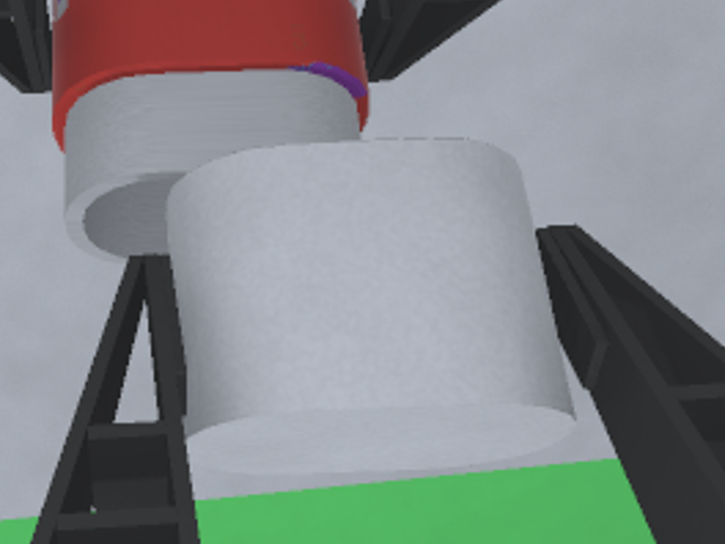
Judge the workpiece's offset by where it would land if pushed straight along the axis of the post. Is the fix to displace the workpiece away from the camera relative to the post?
Yes
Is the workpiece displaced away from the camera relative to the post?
No
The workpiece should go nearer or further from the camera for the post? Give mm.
Further, 5.9 mm.
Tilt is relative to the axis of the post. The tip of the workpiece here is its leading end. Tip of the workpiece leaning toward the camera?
Yes
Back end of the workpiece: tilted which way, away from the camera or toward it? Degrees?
Away from the camera, 3°
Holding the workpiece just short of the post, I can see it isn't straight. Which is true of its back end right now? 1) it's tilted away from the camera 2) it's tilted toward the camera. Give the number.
1
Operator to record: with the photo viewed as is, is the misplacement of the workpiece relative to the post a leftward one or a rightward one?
Rightward
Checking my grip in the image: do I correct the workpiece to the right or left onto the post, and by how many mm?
Left, 15.6 mm
